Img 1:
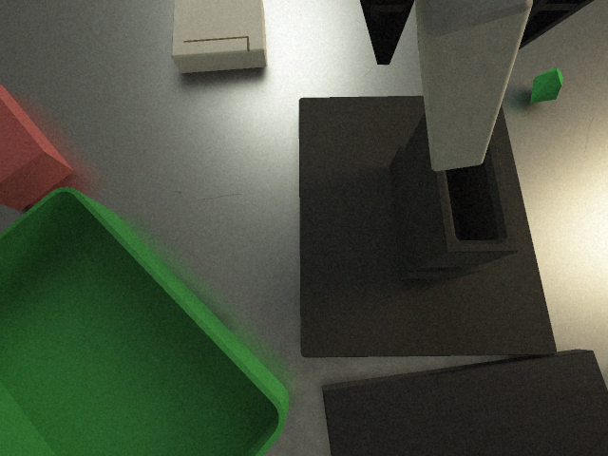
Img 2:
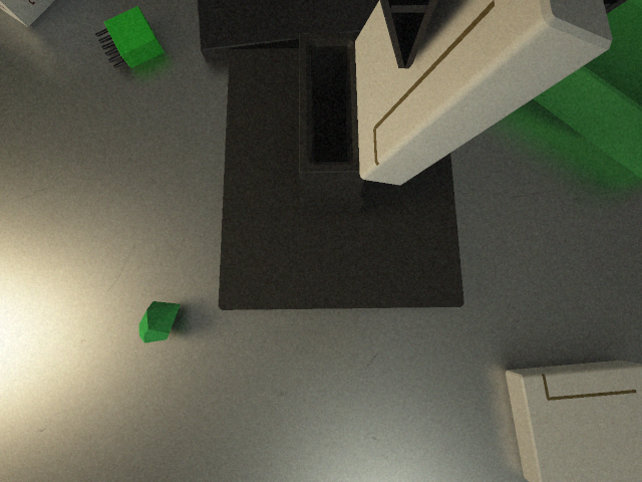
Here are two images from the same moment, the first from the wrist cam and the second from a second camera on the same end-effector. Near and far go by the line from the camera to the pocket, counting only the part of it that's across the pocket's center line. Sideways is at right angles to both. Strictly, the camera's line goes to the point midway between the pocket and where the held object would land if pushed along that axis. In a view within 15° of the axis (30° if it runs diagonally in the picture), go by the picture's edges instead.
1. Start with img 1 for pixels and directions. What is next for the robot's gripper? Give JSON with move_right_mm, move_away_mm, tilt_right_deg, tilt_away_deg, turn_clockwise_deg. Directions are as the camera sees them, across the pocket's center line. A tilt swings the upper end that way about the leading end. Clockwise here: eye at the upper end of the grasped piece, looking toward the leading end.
{"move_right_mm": 22.7, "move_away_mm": -4.2, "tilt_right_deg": 14, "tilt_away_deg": 16, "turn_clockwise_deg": -1}
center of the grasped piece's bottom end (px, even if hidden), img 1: [448, 101]
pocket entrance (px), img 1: [469, 175]
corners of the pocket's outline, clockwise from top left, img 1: [439, 118], [478, 118], [502, 238], [458, 239]
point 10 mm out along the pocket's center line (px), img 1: [482, 162]
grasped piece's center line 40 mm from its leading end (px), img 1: [453, 2]
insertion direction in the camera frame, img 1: [0.01, 0.29, 0.96]
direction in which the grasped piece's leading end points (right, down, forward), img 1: [0.37, 0.23, 0.90]
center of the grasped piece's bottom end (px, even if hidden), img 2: [377, 111]
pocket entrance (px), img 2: [331, 99]
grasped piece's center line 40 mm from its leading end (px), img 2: [467, 9]
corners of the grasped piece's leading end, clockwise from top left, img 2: [356, 43], [391, 53], [399, 183], [361, 177]
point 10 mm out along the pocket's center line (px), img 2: [332, 82]
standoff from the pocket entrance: 2.0 cm
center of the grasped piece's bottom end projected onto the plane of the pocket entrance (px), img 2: [369, 141]
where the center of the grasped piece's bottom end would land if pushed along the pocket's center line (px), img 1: [427, 135]
